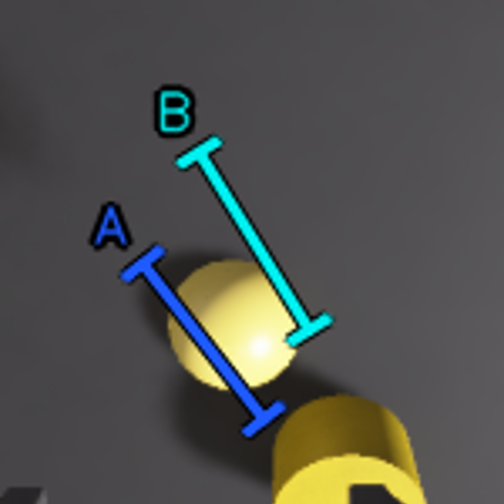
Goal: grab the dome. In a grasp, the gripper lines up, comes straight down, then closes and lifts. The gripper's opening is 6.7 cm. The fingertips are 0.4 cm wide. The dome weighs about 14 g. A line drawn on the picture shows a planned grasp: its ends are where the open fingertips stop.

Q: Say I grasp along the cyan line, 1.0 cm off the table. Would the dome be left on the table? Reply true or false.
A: true
